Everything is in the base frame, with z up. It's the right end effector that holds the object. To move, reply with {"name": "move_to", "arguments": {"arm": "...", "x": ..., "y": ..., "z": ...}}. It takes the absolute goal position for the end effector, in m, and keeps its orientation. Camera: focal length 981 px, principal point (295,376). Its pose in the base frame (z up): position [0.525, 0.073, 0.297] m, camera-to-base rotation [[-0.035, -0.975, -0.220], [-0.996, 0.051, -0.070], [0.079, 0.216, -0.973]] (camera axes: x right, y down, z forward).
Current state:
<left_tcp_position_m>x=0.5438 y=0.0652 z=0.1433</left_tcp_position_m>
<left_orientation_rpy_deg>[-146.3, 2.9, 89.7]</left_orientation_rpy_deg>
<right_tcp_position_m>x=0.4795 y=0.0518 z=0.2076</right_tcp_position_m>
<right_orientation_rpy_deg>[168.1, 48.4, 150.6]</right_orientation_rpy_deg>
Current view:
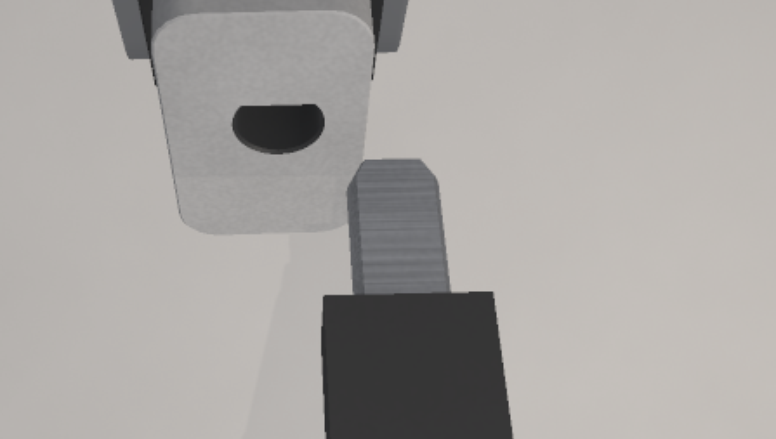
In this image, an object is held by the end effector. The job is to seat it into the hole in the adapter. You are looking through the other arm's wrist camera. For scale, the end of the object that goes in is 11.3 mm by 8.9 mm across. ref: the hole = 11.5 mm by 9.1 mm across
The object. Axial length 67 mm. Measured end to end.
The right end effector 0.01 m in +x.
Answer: {"name": "move_to", "arguments": {"arm": "right", "x": 0.4895, "y": 0.0518, "z": 0.2076}}
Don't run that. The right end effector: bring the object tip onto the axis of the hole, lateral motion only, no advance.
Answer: {"name": "move_to", "arguments": {"arm": "right", "x": 0.4764, "y": 0.0652, "z": 0.2030}}
